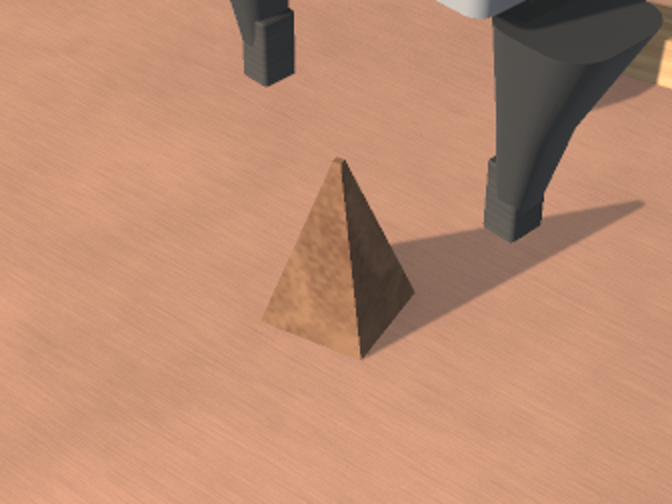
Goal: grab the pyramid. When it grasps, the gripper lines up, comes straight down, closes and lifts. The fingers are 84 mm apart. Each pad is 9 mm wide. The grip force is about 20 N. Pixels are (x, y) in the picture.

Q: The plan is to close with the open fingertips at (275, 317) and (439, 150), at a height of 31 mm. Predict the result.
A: It's held firmly, and lifts cleanly.
